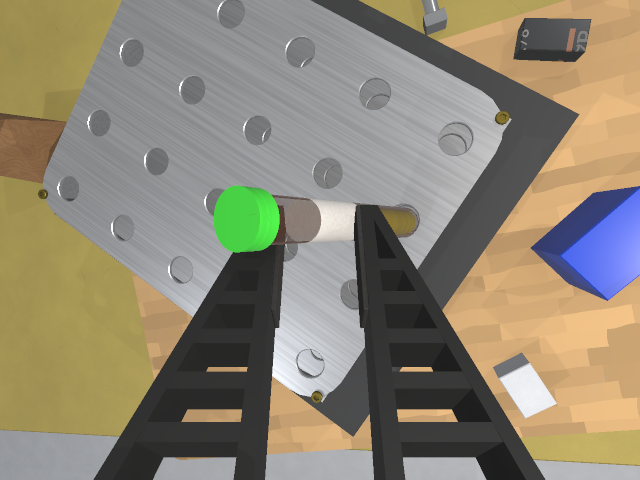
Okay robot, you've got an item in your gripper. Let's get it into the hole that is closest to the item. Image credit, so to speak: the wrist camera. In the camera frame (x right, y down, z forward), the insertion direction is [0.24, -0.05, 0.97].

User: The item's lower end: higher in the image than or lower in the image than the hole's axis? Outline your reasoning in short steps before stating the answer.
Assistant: Tip at x=405, y=222, hole at x=403, y=219
Gap along the axis ≈ 3.3 mm
Pushed straight in, it lands at x=405, y=222
Its miss has a component of 2.6 px down in the image
Scale that way ≈ 2.32 px/mm
Offset = 2.6 / 2.32 = 1.1 mm
Answer: lower
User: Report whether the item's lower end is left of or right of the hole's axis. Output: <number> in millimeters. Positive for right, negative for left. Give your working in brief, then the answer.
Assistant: Tip at x=405, y=222, hole at x=403, y=219
Gap along the axis ≈ 3.3 mm
Pushed straight in, it lands at x=405, y=222
Its miss has a component of 2.4 px right
Scale that way ≈ 2.37 px/mm
Offset = 2.4 / 2.37 = 1.0 mm
Answer: 1.0
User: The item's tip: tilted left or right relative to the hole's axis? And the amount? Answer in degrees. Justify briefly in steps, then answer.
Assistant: Tip at x=405, y=222
50 mm back along its center line: x=342, y=221
If it were straight, that would be at x=399, y=224
The difference has a component of 58.3 px left
At about 3.23 px/mm, that's 58.3 / 3.23 = 18.0 mm
Its rear end leans asin(18.0 / 50) = 21° that way, so its tip points right
Answer: 21° right
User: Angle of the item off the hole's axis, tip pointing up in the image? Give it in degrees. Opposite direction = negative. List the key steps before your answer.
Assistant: Tip at x=405, y=222
50 mm back along its center line: x=342, y=221
If it were straight, that would be at x=399, y=224
The difference has a component of 3.0 px up in the image
At about 3.23 px/mm, that's 3.0 / 3.23 = 0.9 mm
Its rear end leans asin(0.9 / 50) = 1° that way, so its tip points down in the image
Answer: -1
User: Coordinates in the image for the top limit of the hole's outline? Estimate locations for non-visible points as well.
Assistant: x=403, y=204
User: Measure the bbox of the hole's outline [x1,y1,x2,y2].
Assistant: [387, 204, 418, 235]
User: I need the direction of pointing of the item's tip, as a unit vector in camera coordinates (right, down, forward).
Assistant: [0.58, -0.03, 0.82]
